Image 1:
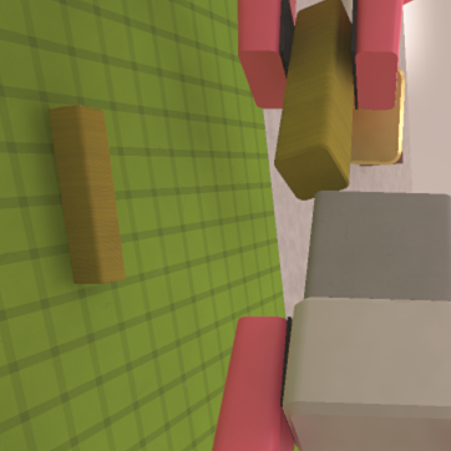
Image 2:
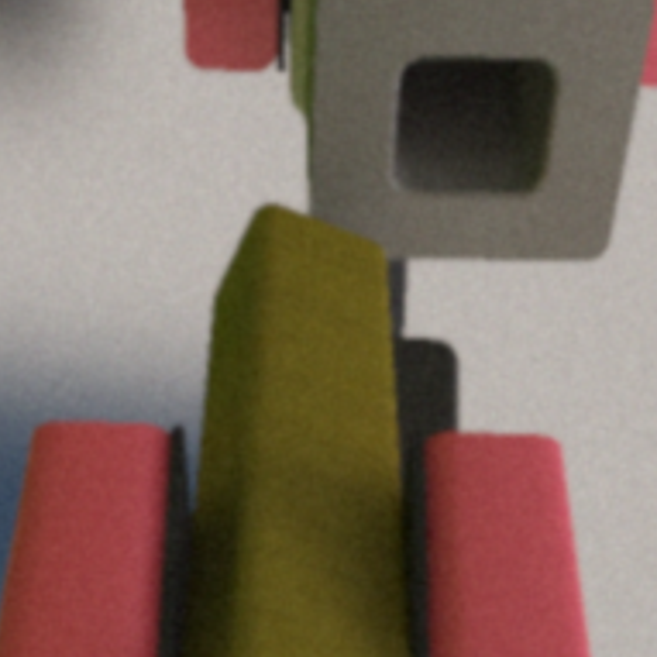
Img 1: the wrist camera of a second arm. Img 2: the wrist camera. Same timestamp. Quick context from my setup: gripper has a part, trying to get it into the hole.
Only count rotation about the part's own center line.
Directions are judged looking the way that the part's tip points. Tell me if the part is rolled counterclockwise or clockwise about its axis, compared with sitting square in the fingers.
Clockwise
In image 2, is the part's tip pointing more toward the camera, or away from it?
Away
